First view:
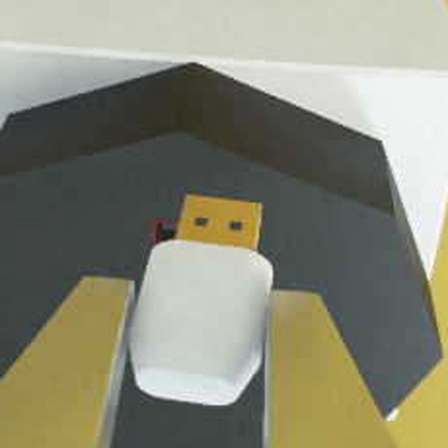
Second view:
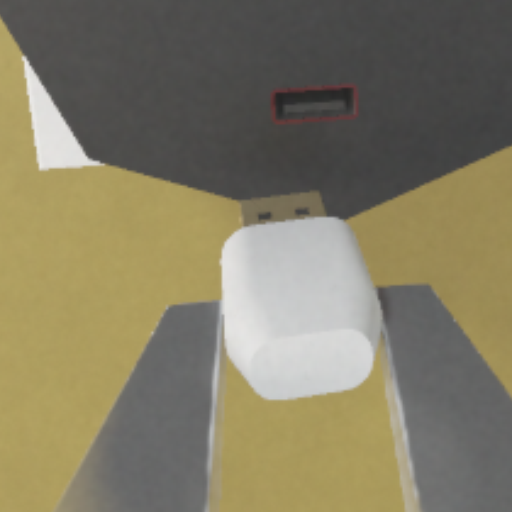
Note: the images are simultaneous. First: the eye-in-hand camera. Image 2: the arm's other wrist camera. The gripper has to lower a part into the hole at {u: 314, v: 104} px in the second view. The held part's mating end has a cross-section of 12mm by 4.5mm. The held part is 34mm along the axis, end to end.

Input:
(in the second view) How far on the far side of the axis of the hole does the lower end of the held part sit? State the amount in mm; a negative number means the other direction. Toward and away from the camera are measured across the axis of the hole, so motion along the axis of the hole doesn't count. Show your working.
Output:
The second view: tip at (280, 209), hole at (314, 104)
The first view: tip at (223, 208), hole at (188, 234)
Let g be the gap along the axis, d the offset away from the second view's camera, and s the offset to the right in the second view
s ≈ -6.3 mm
In the second view it looks 14.4 mm out along the axis: 0.47 g + 0.88 d + 0.05 s = 14.4
In the first view it looks -5.0 mm out along the axis: 0.66 g - 0.75 d + 0.09 s = -5.0
Solving: g = 7.6 mm, d = 12.6 mm
=> 12.6
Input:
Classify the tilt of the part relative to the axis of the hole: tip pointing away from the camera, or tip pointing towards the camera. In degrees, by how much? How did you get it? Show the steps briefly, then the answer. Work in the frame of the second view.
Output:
If it were straight, the part would be seen about 35° from end-on
It's seen about 28° from end-on
Its rear end leans 35 - 28 = 7° towards the camera, so its tip points away from the camera
=> Away, 7°
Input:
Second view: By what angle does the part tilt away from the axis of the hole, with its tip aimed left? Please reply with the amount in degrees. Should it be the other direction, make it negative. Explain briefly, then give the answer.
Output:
Tip at (280, 209)
30 mm back along its center line: (306, 339)
If it were straight, that would be at (285, 370)
The difference has a component of 23.3 px right
At about 8.91 px/mm, that's 23.3 / 8.91 = 2.6 mm
Its rear end leans asin(2.6 / 30) = 5° that way, so its tip points left
=> 5
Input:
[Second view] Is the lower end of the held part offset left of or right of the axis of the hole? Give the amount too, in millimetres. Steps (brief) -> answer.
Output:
Tip at (280, 209), hole at (314, 104)
Gap along the axis ≈ 7.5 mm
Pushed straight in, it lands at (279, 180)
Its miss has a component of 40.6 px left
Scale that way ≈ 6.44 px/mm
Offset = 40.6 / 6.44 = 6.3 mm
=> Left, 6.3 mm
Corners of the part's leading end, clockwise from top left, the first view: (186, 193), (262, 202), (260, 222), (186, 212)
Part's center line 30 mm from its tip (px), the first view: (191, 362)
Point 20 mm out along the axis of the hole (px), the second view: (323, 178)
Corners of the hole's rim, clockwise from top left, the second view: (274, 92), (353, 87), (354, 115), (275, 120)
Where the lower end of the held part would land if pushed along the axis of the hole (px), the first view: (226, 179)
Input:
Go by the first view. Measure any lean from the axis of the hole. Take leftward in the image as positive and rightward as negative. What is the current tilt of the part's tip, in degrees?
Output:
-4°
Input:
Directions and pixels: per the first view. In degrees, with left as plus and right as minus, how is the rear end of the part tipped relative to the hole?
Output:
+4°
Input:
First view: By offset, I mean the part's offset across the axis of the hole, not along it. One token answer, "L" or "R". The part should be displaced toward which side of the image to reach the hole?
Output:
L
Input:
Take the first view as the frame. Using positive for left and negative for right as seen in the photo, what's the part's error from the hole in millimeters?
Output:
-5.2 mm
